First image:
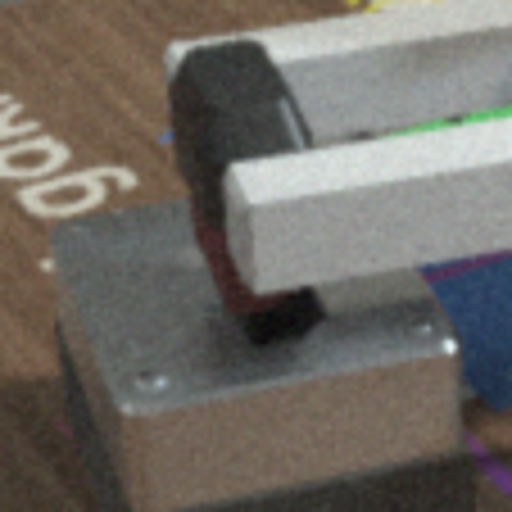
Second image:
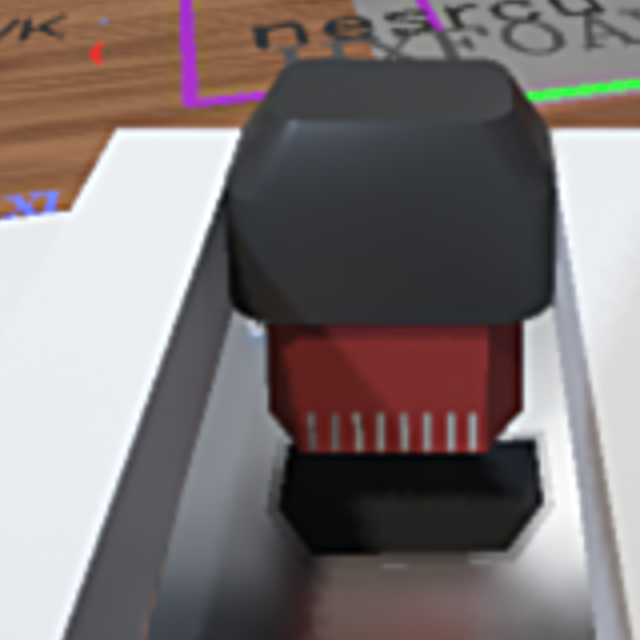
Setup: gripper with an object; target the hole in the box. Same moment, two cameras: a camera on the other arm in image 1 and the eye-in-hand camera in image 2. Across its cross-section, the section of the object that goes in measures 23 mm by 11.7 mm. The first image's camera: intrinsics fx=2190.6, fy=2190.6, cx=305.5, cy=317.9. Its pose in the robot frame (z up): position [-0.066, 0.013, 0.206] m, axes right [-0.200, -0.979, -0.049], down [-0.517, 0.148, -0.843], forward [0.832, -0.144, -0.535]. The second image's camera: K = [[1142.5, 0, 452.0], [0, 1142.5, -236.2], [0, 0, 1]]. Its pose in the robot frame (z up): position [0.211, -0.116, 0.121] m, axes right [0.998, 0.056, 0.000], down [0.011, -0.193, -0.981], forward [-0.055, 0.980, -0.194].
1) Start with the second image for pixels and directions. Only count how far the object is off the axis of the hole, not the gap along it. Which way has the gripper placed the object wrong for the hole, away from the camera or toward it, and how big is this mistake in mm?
Away from the camera, 3.4 mm.
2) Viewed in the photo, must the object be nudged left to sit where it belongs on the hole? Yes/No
No
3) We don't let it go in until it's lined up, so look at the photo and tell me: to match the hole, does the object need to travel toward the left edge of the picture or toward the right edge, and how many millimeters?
Toward the right edge, 1.3 mm
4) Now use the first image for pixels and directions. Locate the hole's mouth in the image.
(272, 297)
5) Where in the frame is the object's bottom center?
(250, 268)
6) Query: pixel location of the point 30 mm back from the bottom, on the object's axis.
(236, 80)
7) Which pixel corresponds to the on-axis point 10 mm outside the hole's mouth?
(268, 238)
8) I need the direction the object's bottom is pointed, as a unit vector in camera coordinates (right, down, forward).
[0.05, 0.84, 0.54]
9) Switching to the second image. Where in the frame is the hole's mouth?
(411, 494)
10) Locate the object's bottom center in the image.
(396, 403)
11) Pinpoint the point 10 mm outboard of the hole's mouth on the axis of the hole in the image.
(410, 397)
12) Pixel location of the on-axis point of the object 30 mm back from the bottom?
(392, 99)
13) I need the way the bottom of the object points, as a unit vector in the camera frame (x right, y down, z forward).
[0.00, 0.98, 0.19]
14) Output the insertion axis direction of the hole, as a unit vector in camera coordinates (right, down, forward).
[0.00, 0.98, 0.19]
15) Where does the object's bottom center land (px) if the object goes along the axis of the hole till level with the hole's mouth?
(396, 465)
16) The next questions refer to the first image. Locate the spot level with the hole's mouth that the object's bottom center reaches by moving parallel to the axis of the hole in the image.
(252, 306)
